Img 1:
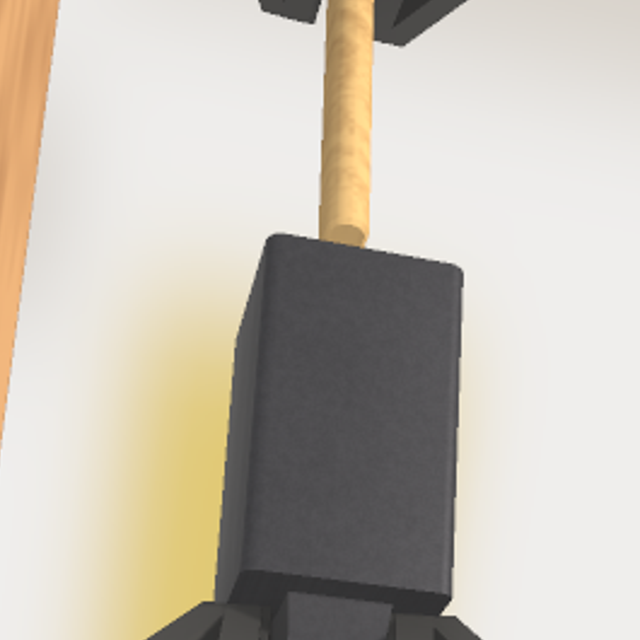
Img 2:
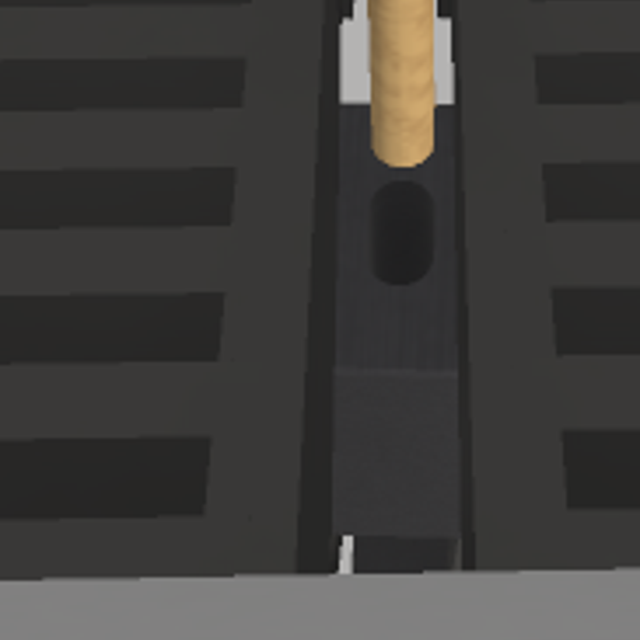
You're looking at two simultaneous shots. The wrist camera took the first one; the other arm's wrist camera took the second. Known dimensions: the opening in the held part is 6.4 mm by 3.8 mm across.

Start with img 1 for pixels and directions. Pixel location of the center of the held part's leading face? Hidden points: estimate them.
(344, 305)
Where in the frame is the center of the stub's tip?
(343, 246)
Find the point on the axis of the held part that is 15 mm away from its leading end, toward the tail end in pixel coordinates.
(333, 491)
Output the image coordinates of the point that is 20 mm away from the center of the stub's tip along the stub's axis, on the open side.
(337, 466)
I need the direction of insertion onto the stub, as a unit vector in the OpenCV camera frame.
[-0.02, -0.89, 0.45]
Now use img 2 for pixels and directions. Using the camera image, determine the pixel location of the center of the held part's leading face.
(401, 232)
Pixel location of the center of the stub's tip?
(403, 126)
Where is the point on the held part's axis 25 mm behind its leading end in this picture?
(407, 407)
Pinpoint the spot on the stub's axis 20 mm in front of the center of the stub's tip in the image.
(407, 326)
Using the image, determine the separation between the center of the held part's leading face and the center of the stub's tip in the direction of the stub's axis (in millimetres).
7.2
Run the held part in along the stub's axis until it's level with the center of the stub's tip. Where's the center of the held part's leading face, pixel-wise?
(399, 156)
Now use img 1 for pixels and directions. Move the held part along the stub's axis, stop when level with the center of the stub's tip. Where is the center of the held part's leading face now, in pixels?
(347, 229)
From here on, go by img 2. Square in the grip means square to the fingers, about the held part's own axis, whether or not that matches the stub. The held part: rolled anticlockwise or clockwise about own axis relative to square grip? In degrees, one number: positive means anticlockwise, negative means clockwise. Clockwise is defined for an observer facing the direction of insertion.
-11
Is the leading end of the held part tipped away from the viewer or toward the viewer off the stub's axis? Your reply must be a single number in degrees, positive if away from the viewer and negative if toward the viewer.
-8
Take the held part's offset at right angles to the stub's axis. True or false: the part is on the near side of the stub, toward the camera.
True
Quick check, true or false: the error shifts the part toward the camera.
True
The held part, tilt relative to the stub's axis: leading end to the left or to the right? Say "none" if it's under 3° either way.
none
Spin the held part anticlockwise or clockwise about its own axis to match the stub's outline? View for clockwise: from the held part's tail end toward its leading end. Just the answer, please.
clockwise
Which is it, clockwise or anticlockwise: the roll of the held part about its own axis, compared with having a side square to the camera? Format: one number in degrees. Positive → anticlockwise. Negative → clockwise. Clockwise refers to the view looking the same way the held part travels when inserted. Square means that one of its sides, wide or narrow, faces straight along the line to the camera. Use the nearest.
+5
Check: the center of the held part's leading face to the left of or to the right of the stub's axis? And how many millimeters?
0.3 mm left
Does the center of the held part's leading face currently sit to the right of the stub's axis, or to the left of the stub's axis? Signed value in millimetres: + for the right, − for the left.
-0.3
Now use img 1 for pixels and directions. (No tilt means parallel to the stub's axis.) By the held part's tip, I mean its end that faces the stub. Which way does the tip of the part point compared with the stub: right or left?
Right
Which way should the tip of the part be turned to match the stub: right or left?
Left
